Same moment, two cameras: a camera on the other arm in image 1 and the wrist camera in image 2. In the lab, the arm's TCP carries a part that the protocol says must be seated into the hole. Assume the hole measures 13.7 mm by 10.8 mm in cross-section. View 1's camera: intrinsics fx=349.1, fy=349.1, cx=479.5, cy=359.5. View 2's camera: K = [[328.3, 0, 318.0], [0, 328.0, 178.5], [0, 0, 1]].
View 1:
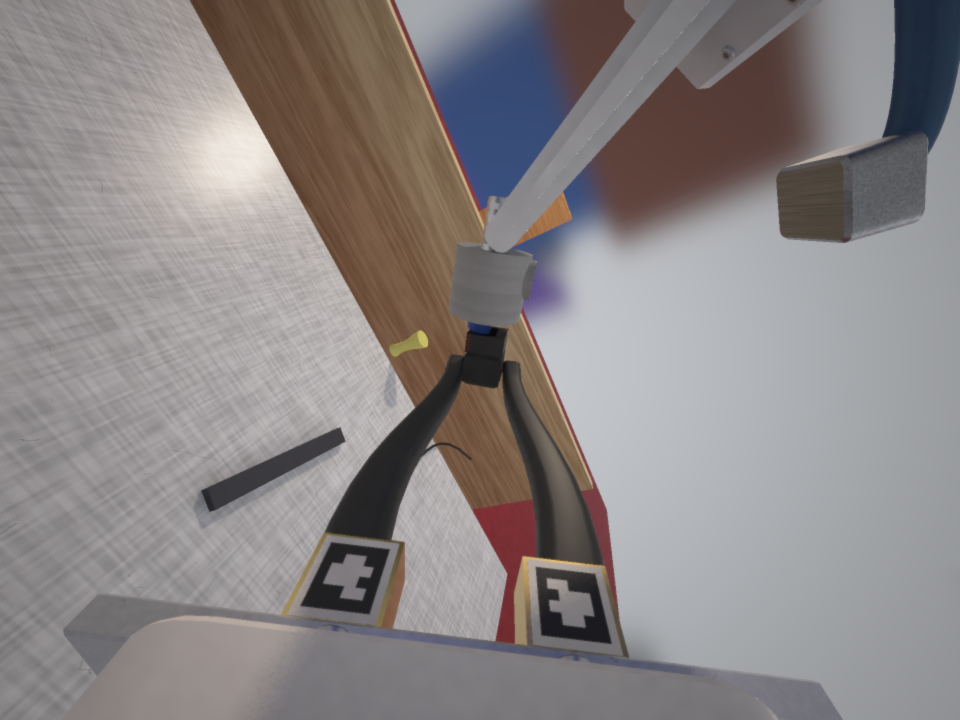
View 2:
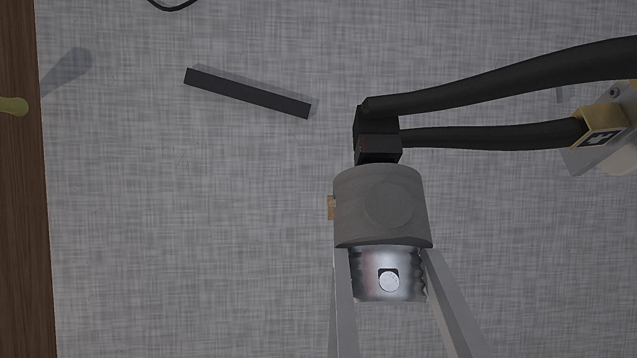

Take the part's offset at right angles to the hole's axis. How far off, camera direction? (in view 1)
0.9 mm too far from the camera.

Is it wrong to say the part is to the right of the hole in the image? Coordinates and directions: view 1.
Yes

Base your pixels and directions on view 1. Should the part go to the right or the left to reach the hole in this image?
The right

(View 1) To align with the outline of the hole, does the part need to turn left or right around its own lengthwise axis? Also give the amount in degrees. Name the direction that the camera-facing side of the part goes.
2° left

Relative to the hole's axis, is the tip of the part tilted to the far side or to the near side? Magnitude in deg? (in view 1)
0°

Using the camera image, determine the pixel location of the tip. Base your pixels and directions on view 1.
(481, 329)

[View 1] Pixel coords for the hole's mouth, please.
(488, 331)

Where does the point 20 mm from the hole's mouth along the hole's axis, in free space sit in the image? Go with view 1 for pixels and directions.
(493, 285)

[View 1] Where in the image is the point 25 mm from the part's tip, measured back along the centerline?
(491, 271)

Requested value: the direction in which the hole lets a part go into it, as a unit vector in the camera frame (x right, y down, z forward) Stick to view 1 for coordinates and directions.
[-0.11, 0.92, 0.38]

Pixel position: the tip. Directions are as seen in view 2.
(374, 167)

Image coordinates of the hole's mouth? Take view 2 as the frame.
(377, 162)

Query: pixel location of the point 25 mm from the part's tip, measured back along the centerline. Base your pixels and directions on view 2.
(380, 225)

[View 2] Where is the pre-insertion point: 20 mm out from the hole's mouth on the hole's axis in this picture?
(381, 210)

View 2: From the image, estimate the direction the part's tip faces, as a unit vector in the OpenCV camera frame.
[0.00, -0.88, 0.48]

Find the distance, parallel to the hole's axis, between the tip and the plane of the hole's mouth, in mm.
0.3 mm

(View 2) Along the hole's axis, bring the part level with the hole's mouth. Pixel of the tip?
(374, 166)

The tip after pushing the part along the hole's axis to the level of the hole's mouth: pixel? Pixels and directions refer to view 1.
(481, 329)
